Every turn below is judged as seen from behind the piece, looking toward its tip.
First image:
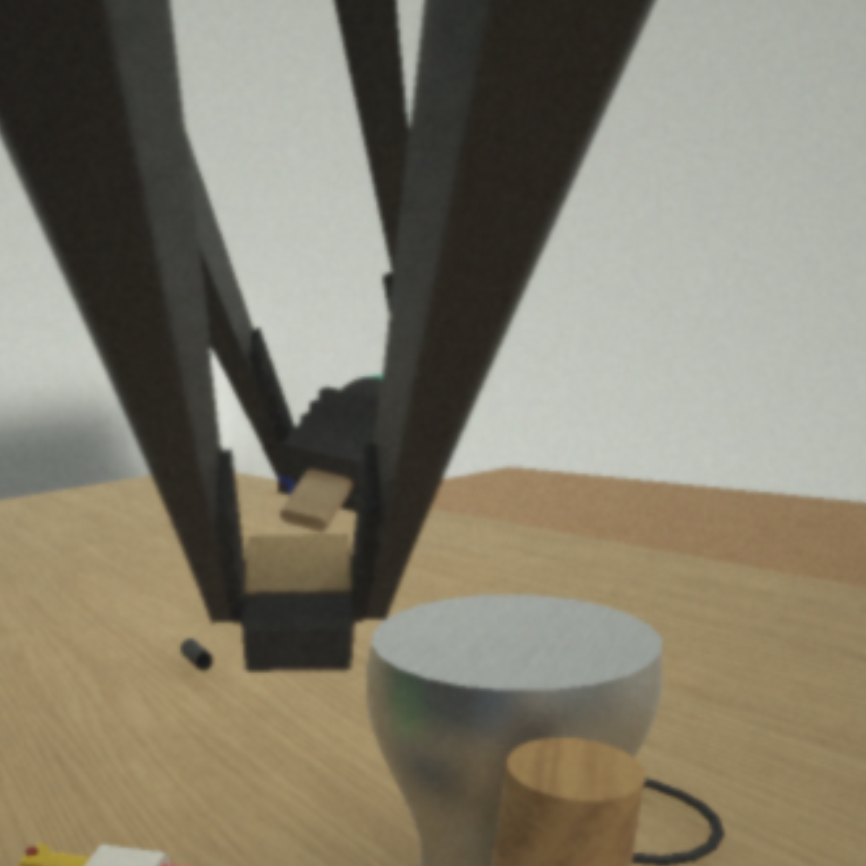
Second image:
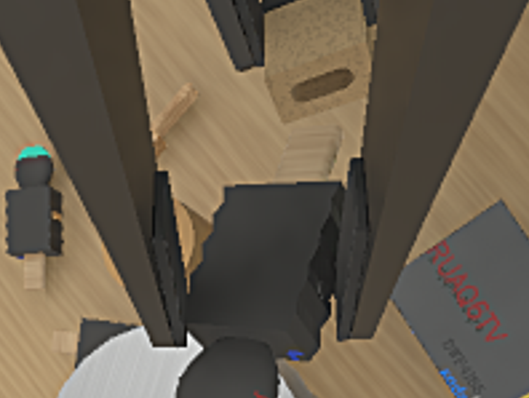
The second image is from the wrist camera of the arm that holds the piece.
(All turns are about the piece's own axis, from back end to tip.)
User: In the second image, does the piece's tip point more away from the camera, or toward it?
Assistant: Away

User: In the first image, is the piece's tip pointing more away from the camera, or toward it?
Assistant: Toward

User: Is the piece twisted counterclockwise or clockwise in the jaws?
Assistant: Counterclockwise

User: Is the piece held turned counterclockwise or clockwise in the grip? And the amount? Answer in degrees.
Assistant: Counterclockwise, 24°
